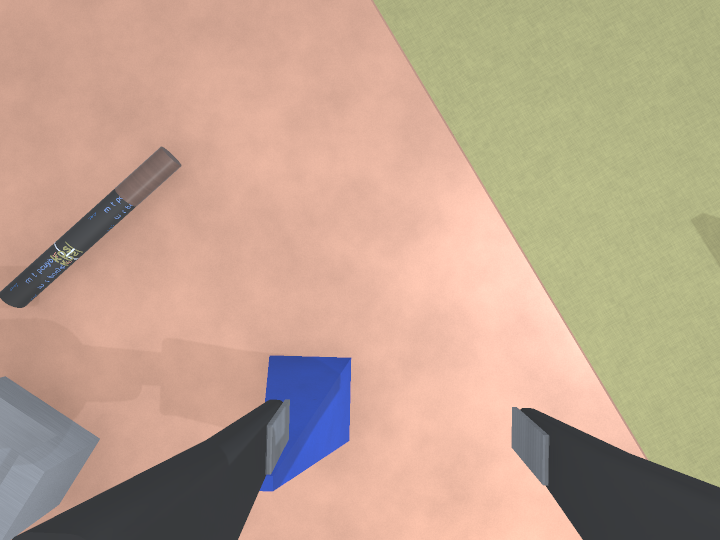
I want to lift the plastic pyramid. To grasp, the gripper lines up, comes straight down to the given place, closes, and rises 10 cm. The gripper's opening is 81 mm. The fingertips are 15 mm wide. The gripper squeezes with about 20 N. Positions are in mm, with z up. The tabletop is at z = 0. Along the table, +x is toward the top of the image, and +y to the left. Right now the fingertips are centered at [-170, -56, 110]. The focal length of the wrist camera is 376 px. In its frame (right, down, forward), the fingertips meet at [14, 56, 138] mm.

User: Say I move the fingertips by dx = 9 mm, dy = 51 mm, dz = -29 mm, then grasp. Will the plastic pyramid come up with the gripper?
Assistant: No.

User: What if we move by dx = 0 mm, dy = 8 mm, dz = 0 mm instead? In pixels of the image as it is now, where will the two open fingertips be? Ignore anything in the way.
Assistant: [268, 418] and [489, 426]

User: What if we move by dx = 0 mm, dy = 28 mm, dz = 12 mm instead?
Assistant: [201, 431] and [440, 439]

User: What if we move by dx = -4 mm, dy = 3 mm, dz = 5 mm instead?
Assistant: [276, 436] and [507, 444]
